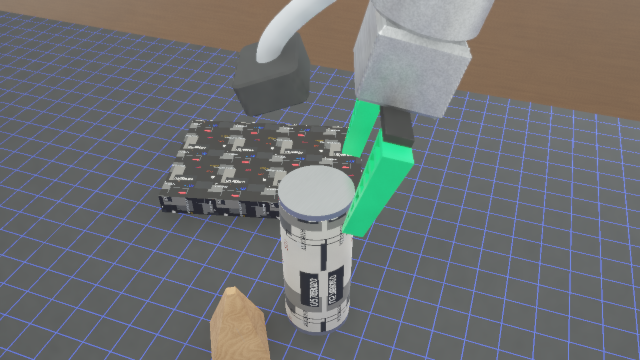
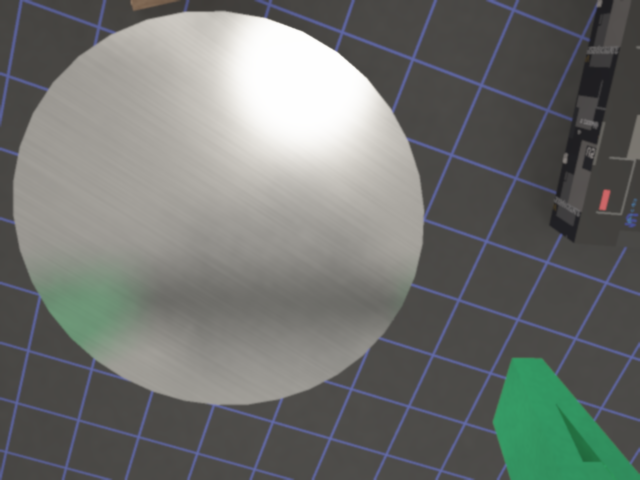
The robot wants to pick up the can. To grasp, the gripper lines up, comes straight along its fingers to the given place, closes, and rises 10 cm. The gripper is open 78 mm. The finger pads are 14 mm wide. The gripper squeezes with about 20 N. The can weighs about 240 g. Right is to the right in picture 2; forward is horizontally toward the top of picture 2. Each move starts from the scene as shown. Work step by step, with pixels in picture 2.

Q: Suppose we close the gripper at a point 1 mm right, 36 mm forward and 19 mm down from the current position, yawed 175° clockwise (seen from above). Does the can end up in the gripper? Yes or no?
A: Open fingertips: (0, 137) and (492, 109)
Their height above the table: 114 mm
Way in: clear.
The fingers overlap it by 23 mm from their tips.
Width at the pads: 50 mm
Once gripped, the pads press on it about 10° from head-on.
Weight: about 240 g
Center of mass: (263, 149)
The pads can hold that.
Answer: Yes

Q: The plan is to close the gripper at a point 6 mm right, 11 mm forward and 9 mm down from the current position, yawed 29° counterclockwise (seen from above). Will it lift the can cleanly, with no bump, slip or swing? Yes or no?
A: Open fingertips: (75, 393) and (515, 178)
Their height above the table: 123 mm
Way in: clear.
The fingers overlap it by 13 mm from their tips.
Width at the pads: 49 mm
Once gripped, the pads press on it about 20° from head-on.
Weight: about 240 g
Center of mass: (263, 149)
The pads can hold that.
Answer: Yes

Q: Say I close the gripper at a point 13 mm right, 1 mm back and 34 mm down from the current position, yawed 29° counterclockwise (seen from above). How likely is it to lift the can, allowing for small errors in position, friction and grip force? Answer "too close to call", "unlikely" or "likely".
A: Open fingertips: (158, 375) and (497, 212)
Their height above the table: 99 mm
Way in: clear.
The fingers overlap it by 16 mm from their tips.
They meet a corner or a slope.
That's too steep for friction to hold.
Answer: unlikely

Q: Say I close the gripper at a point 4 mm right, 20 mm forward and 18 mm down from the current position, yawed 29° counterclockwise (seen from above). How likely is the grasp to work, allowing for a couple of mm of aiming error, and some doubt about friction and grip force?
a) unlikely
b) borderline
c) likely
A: Open fingertips: (75, 318) and (488, 108)
Their height above the table: 114 mm
Way in: clear.
The fingers overlap it by 22 mm from their tips.
Width at the pads: 52 mm
Once gripped, the pads press on it head-on.
Weight: about 240 g
Center of mass: (263, 149)
The pads can hold that.
Answer: c
